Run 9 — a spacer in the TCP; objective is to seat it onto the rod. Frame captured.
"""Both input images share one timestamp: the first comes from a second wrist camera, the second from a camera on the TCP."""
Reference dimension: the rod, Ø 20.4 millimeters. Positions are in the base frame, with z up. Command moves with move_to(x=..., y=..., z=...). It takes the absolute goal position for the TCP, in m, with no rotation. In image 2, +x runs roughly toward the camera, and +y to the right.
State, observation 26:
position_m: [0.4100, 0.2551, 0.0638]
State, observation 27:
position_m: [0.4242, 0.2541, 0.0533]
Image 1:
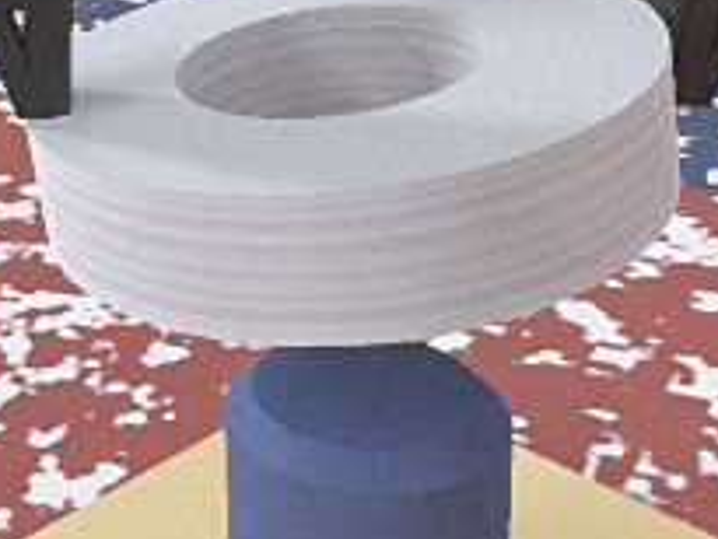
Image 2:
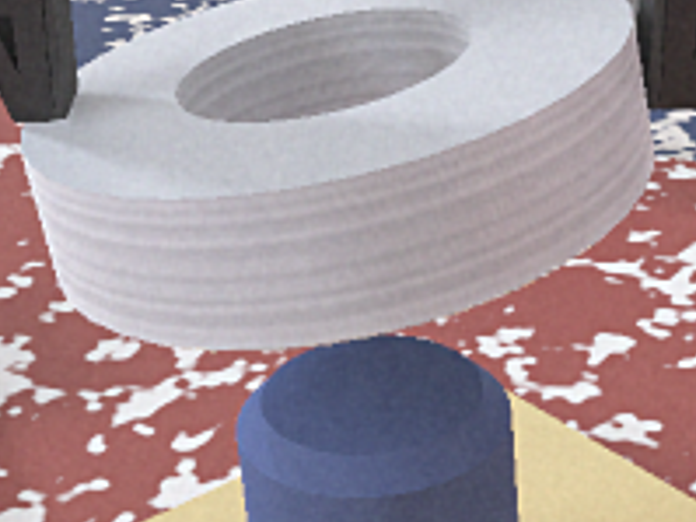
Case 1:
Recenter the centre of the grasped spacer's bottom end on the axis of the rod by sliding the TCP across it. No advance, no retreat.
move_to(x=0.4288, y=0.2542, z=0.0533)
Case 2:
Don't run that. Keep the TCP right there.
move_to(x=0.4242, y=0.2541, z=0.0533)
